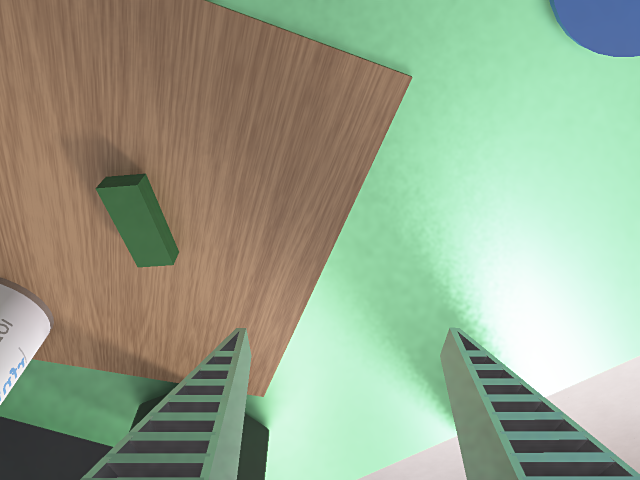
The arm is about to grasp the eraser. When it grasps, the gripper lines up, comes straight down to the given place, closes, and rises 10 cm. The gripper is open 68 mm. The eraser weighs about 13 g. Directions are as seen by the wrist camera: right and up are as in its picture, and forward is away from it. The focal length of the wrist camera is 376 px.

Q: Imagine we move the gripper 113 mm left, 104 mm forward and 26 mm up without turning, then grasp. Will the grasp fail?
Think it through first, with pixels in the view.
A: Open fingertips: (99, 254) and (208, 254)
Their height above the table: 5 mm
Way in: clear.
The fingers overlap it by 7 mm from their tips.
Width at the pads: 22 mm
Once gripped, the pads press on it head-on.
Weight: about 13 g
Center of mass: (141, 223), 24 mm horizontally from the middle of where it's gripped
The pads can hold that.
Answer: No.
